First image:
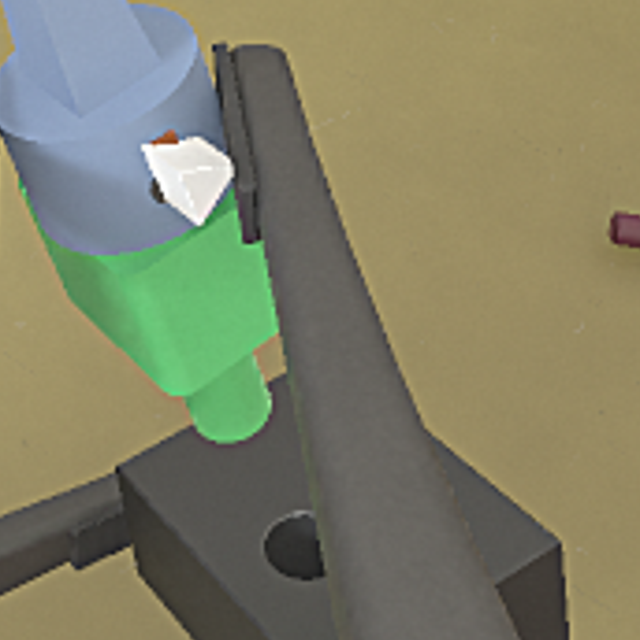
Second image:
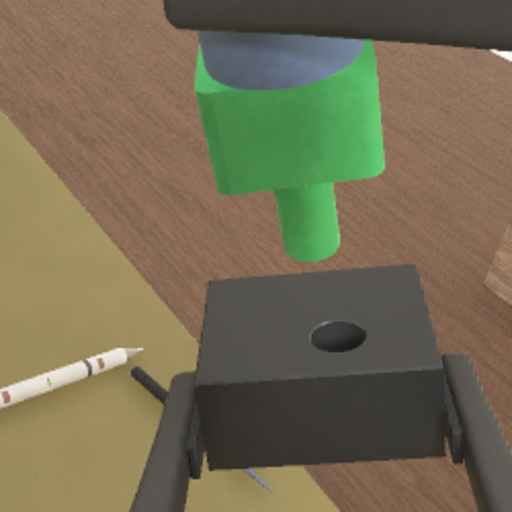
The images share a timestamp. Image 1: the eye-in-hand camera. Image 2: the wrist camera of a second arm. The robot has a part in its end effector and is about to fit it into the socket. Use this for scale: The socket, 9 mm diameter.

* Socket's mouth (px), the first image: [305, 545]
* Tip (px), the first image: [232, 411]
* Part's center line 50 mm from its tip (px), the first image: [77, 37]
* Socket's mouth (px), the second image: [337, 335]
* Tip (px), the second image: [312, 244]
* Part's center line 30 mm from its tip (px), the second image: [285, 67]
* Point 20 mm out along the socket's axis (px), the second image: [328, 228]
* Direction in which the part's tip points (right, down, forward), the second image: [0.17, 0.79, 0.59]
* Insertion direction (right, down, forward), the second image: [0.13, 0.88, 0.45]
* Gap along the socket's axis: 1.99 cm
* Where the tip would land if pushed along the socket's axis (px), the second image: [322, 352]
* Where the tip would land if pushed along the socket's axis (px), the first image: [256, 549]
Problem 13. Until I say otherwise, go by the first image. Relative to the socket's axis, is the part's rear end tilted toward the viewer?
Yes
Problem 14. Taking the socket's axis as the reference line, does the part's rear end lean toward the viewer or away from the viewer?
Toward
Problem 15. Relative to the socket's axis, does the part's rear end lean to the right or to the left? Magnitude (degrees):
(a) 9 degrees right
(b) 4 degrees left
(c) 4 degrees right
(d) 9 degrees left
d
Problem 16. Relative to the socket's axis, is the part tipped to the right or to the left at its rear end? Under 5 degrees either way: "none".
Left
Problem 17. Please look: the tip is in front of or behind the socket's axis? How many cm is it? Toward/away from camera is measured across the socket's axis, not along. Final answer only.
Behind, 0.01 cm
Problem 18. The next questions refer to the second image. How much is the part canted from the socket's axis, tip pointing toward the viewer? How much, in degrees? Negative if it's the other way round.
-10
